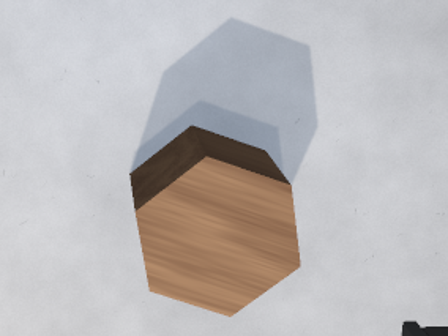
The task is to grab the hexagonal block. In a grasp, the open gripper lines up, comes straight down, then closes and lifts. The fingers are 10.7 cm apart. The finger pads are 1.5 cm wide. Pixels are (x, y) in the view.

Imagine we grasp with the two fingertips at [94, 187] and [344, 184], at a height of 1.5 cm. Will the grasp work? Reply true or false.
true
